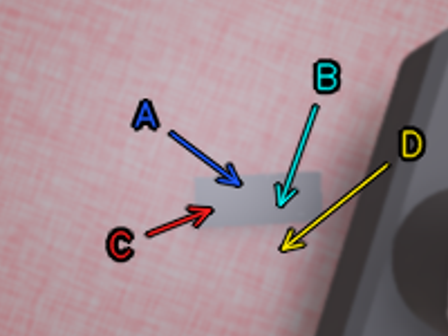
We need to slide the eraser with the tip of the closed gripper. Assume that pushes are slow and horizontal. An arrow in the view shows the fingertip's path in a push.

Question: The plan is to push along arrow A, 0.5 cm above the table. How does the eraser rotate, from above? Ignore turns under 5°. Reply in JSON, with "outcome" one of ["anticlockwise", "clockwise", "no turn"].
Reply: {"outcome": "anticlockwise"}
